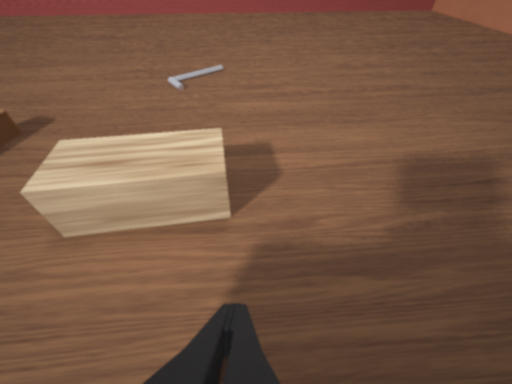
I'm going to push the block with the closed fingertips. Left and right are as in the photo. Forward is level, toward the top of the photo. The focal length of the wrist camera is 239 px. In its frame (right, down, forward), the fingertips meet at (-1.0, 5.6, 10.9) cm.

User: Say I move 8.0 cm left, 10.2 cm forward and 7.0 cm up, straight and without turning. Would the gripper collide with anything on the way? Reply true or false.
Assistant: false
